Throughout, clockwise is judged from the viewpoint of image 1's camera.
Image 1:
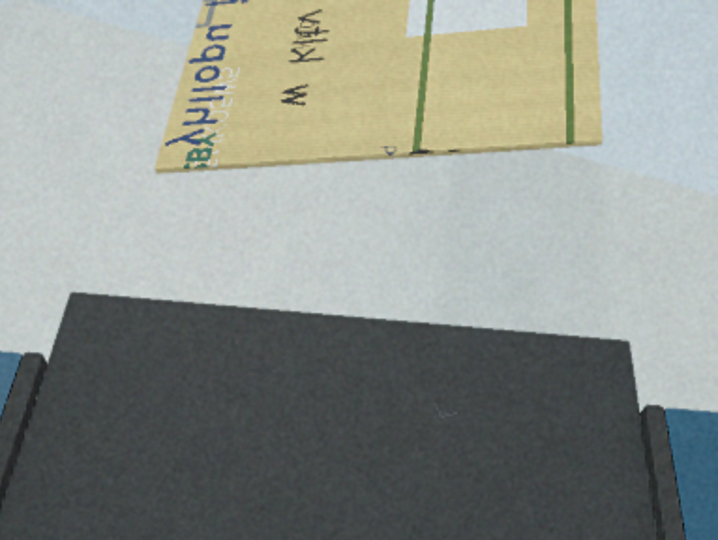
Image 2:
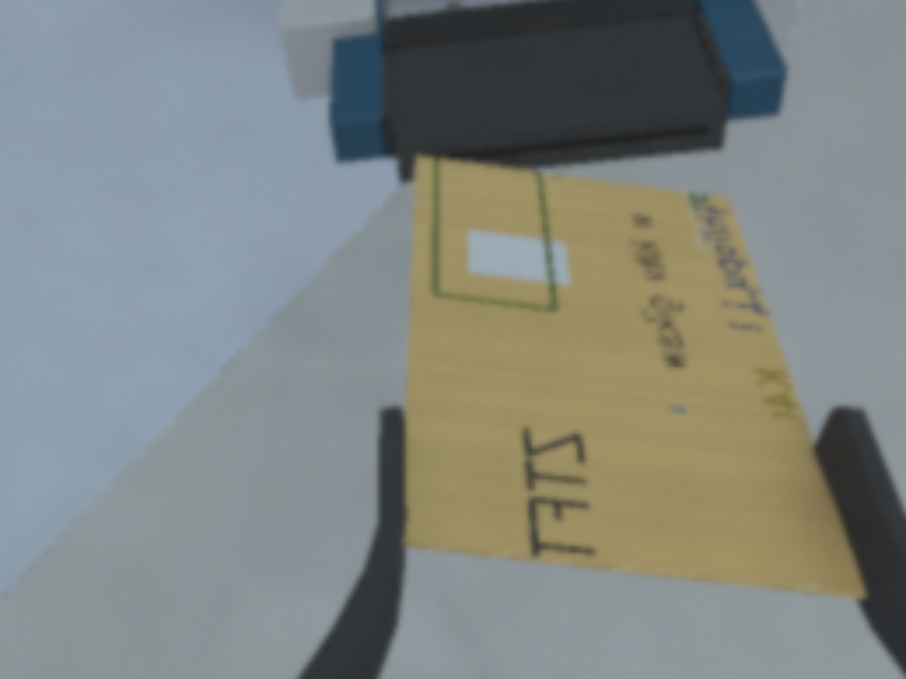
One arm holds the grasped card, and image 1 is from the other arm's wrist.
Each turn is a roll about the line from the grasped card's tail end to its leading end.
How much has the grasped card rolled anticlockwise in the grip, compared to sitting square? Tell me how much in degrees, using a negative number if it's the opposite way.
+7
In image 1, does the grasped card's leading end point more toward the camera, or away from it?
Toward
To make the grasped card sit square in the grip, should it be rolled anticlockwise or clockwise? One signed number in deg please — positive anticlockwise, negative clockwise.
-7
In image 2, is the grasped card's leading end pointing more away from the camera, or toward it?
Away
